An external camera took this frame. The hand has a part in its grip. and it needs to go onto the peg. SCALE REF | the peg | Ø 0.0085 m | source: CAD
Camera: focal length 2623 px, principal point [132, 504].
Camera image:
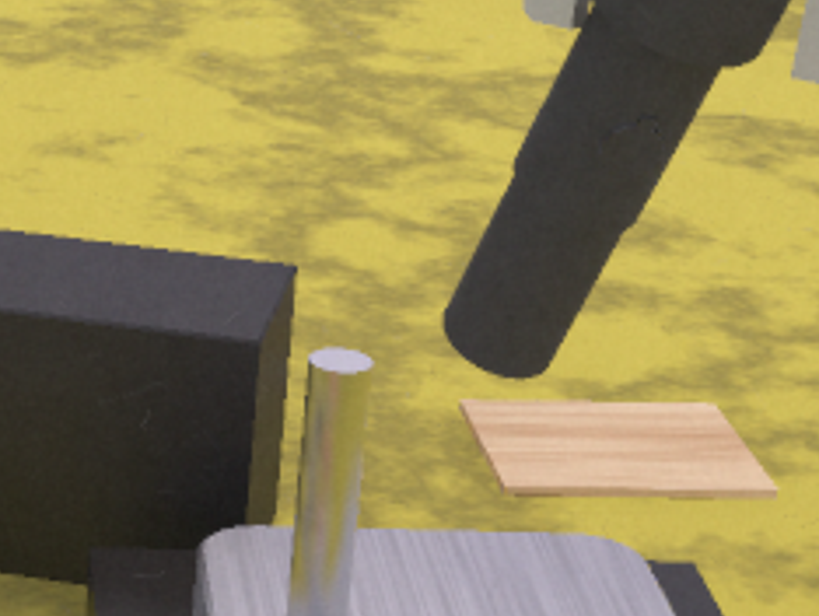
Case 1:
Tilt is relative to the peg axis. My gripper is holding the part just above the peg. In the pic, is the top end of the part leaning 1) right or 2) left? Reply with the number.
1
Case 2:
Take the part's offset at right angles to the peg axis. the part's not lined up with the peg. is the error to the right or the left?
to the right
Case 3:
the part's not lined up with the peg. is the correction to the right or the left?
to the left
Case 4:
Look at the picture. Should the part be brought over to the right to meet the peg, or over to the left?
left
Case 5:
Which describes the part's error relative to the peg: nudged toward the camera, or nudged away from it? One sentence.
It's nudged toward the camera.
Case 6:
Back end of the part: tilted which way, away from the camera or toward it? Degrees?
Toward the camera, 17°
